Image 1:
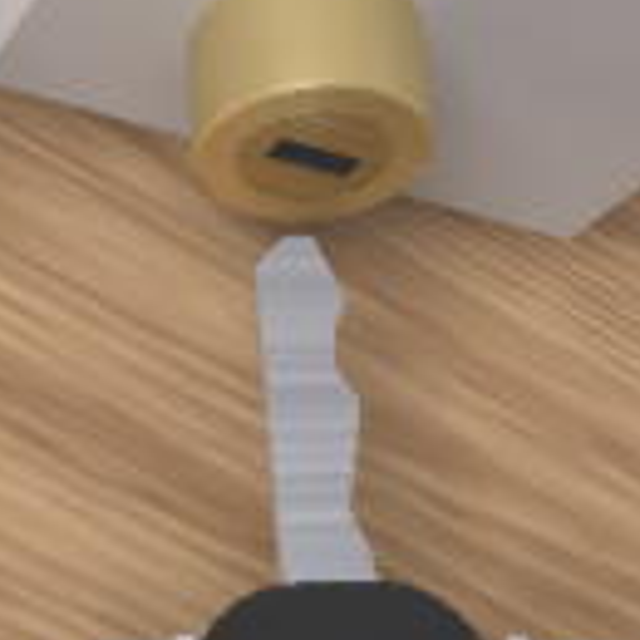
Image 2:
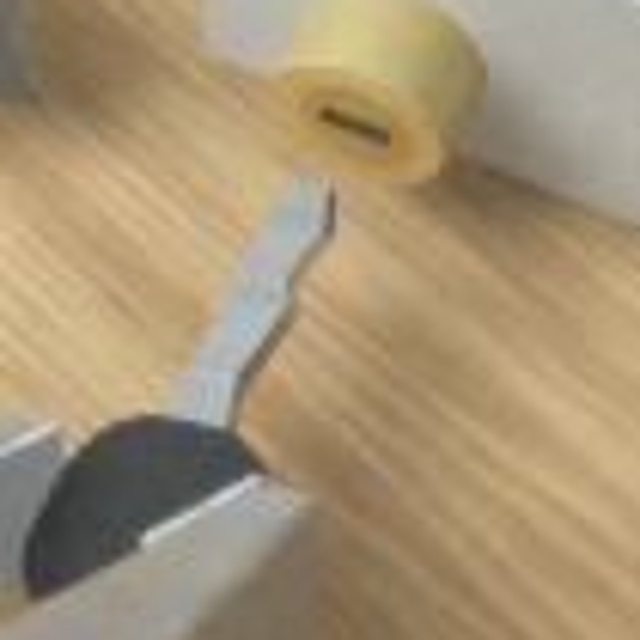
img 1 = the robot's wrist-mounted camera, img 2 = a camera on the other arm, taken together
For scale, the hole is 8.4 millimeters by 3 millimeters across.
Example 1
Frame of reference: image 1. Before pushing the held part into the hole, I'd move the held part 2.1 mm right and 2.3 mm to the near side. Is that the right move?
No. Twist the held part 24 degrees clockwise, as seen from its back end. Then make that move, and slide it straight in.
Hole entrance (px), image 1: (313, 157)
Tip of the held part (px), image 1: (296, 244)
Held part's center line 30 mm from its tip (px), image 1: (327, 562)
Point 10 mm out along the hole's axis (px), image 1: (321, 255)
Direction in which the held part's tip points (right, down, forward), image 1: [-0.04, -0.92, 0.39]
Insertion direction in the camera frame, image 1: [-0.02, -0.92, 0.39]
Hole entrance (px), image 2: (355, 126)
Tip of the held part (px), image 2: (323, 189)
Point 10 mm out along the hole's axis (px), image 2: (317, 195)
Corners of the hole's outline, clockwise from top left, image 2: (321, 104), (390, 132), (389, 147), (320, 119)
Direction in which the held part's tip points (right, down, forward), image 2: [0.43, -0.75, 0.51]
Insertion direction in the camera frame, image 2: [0.45, -0.74, 0.49]
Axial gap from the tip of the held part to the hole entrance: 7.2 mm
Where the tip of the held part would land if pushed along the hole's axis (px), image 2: (350, 139)
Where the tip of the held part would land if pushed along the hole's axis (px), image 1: (290, 174)
